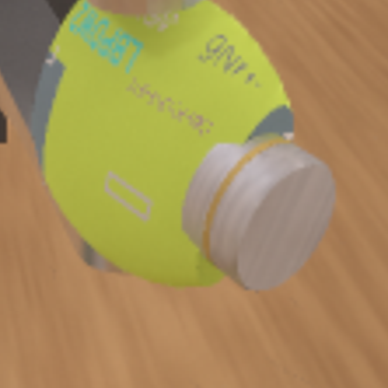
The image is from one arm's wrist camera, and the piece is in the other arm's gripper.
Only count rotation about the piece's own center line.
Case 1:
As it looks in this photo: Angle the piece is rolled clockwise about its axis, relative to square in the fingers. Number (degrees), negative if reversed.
17
